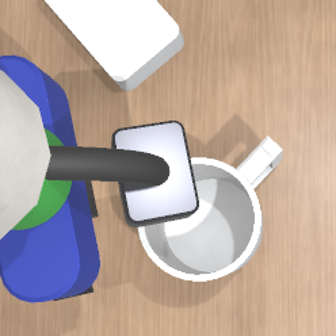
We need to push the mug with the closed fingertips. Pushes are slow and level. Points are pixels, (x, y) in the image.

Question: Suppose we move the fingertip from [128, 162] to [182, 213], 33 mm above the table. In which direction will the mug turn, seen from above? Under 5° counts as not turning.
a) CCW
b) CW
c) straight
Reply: a
